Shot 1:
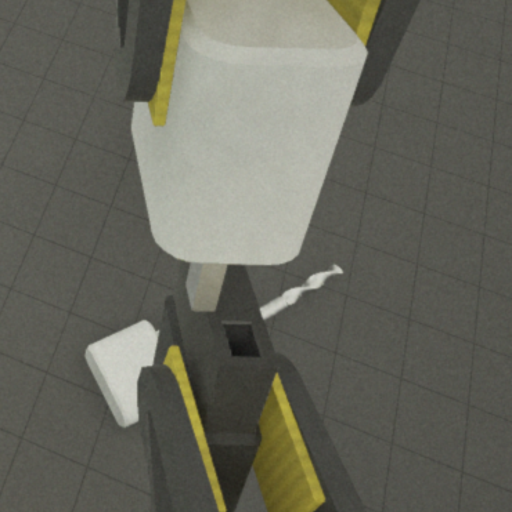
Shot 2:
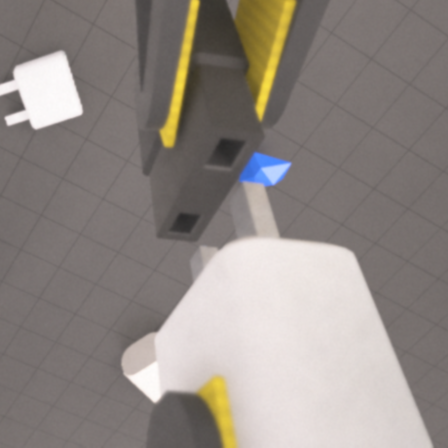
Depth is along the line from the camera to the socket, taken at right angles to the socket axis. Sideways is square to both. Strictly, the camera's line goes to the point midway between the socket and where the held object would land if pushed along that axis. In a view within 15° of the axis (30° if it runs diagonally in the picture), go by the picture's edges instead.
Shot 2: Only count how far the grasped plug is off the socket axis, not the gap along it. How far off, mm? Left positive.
-2.3 mm
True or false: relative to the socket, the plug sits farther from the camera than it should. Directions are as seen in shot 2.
True
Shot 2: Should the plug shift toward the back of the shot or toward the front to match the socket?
Toward the front
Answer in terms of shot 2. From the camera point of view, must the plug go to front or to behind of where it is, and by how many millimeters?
To front, 9.1 mm
